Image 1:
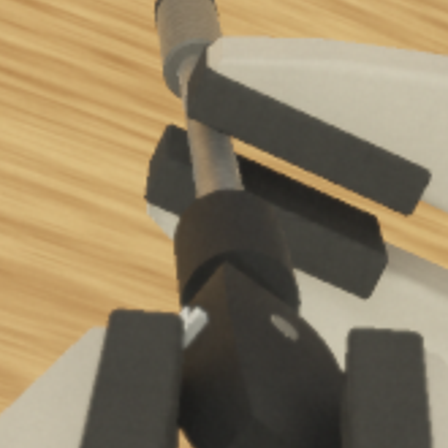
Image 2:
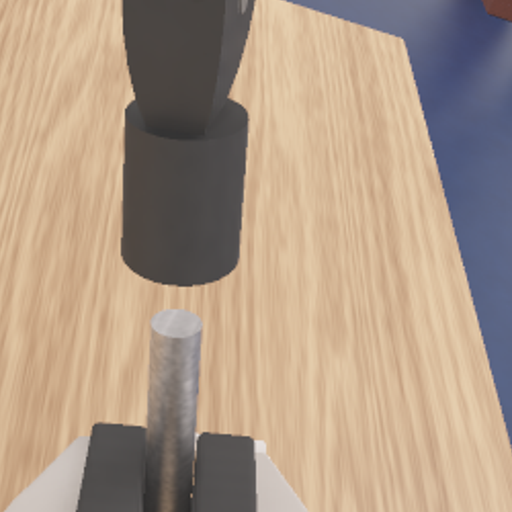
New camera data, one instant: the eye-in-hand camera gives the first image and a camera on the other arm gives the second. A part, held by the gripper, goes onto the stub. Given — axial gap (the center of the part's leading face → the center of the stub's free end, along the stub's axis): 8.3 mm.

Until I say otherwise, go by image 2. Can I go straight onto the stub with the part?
Yes. It's lined up and straight, so push it straight on.
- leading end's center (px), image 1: (228, 239)
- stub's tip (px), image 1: (223, 211)
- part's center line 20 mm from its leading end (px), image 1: (243, 320)
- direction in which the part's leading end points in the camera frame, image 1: [-0.08, -0.23, 0.97]
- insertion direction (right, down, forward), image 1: [-0.08, -0.23, 0.97]
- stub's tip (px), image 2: (176, 323)
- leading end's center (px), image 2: (179, 256)
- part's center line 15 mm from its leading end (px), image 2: (186, 128)
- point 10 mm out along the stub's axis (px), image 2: (180, 243)
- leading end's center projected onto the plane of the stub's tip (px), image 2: (176, 322)
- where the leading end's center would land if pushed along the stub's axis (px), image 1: (222, 211)

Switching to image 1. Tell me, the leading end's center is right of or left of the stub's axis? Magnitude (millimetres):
0.1 mm left
